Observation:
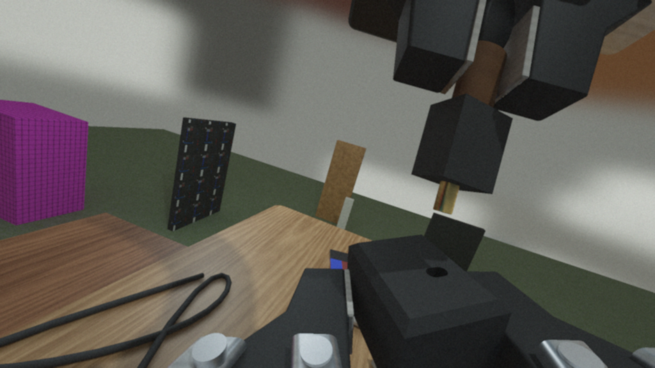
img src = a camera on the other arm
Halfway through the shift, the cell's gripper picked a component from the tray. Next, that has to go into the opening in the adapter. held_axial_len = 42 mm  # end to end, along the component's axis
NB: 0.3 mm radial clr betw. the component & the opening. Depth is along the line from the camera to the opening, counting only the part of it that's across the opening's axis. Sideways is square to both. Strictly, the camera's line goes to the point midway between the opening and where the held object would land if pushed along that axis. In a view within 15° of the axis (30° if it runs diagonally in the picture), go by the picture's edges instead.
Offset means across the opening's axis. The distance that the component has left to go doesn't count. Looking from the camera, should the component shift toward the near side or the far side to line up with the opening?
Near side
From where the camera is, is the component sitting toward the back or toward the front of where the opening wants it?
back
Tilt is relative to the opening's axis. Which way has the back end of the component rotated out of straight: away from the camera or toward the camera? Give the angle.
Away from the camera, 25°
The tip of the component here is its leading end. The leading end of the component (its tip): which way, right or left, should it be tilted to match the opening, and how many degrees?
Right, 4°
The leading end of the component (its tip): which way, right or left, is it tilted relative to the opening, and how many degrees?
Left, 4°
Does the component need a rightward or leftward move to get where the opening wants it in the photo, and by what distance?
Rightward, 1.0 mm
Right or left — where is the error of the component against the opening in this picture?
Left
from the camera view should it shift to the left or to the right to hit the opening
to the right
